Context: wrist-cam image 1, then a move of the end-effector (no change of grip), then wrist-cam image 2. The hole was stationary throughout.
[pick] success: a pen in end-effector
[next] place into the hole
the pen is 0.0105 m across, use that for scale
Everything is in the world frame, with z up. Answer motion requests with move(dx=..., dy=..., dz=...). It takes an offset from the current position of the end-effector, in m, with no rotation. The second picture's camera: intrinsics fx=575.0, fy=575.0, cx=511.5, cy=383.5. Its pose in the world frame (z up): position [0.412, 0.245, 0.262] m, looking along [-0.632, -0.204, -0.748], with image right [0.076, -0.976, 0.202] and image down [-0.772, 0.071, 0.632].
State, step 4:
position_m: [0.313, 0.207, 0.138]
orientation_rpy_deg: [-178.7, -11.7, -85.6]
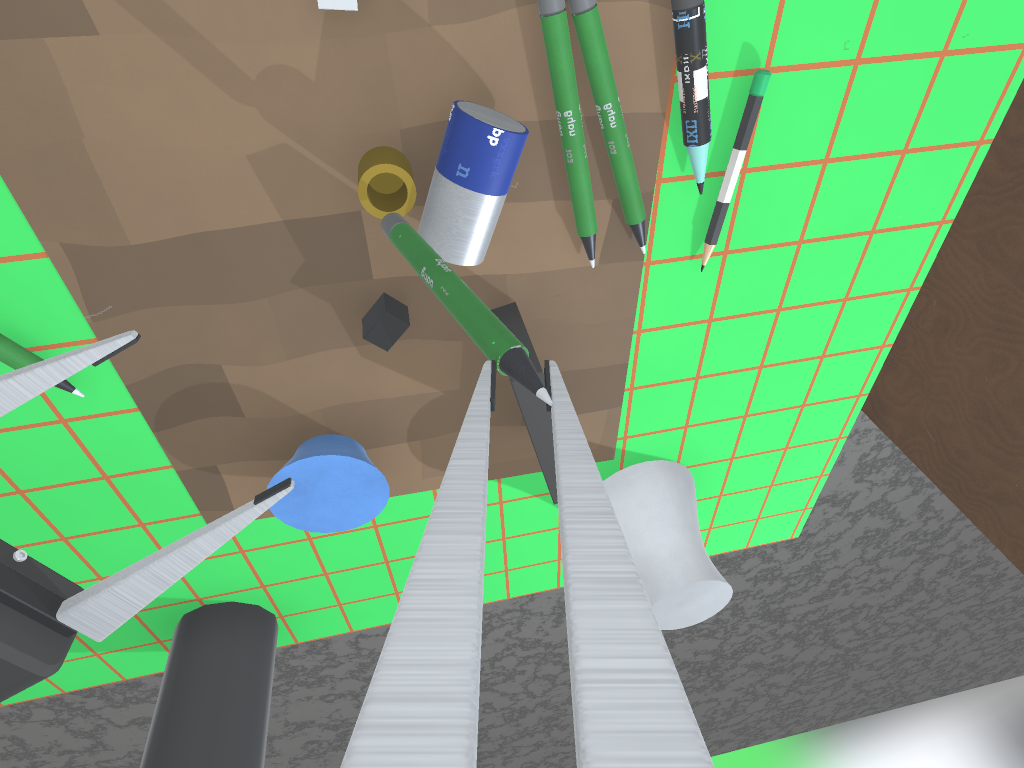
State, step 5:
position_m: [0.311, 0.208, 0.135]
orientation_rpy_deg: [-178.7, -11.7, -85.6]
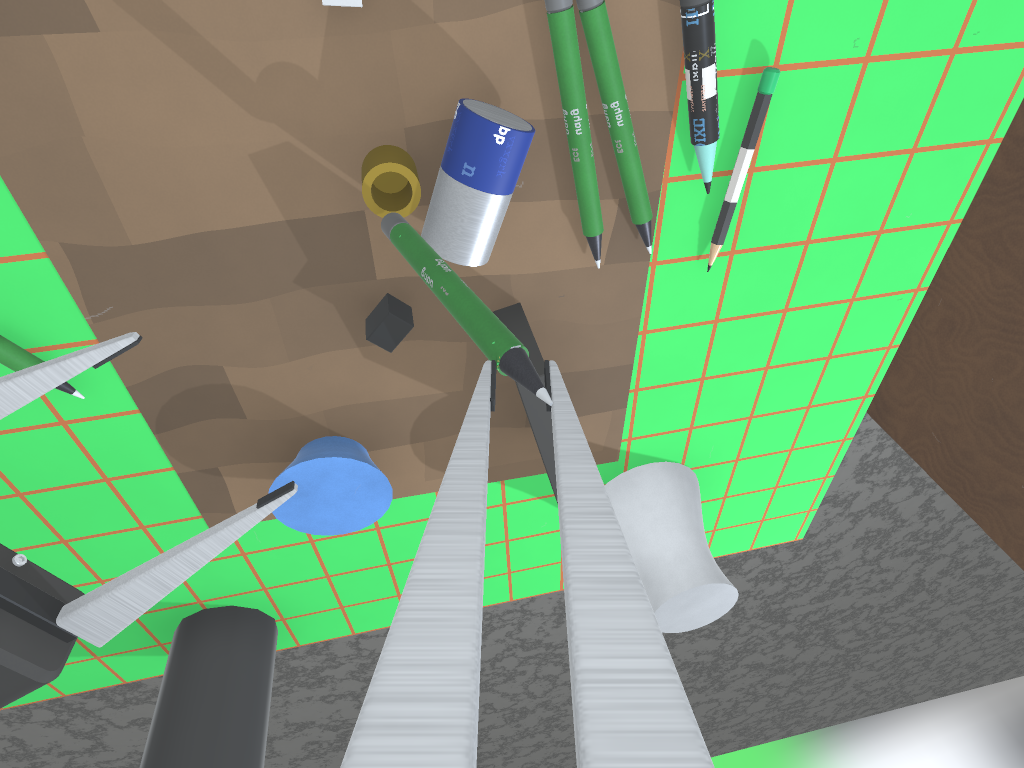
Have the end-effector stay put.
move(dx=0.000, dy=0.000, dz=0.000)
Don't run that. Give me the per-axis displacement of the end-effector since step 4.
[-0.002, 0.001, -0.003]
